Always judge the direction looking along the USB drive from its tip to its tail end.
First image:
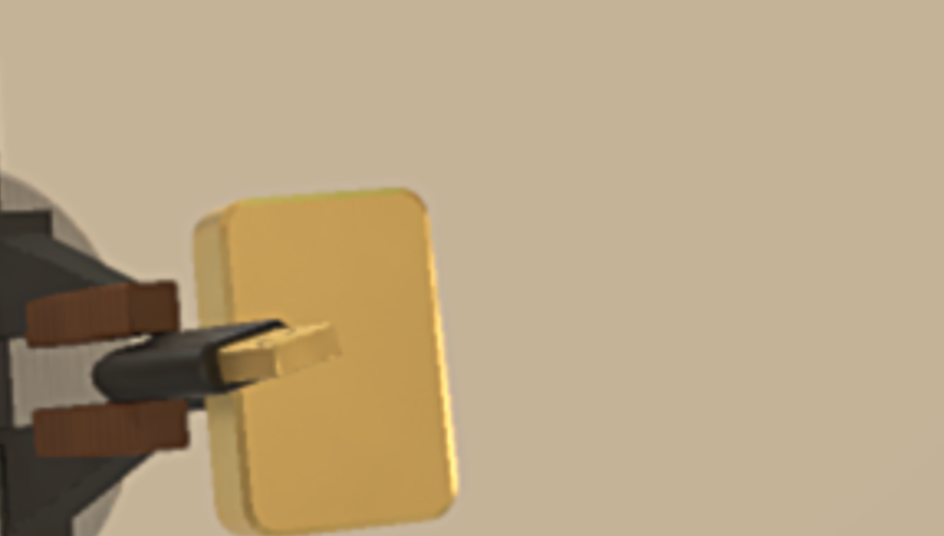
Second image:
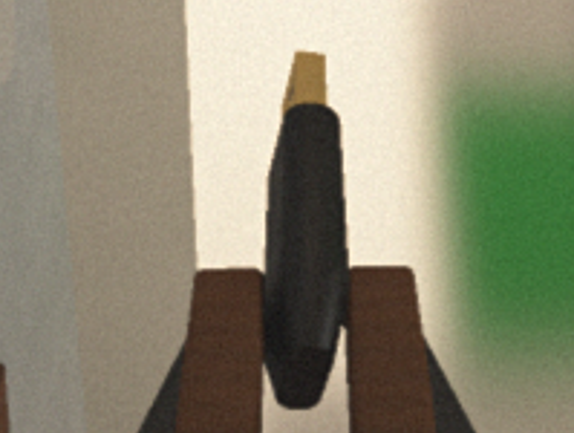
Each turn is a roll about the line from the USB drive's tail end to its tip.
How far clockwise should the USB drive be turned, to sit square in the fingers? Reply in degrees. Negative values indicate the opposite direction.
+11

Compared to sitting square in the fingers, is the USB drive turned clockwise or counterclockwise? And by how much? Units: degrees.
counterclockwise, 11°

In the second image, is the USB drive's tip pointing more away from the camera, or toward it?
away

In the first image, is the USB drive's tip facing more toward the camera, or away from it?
toward
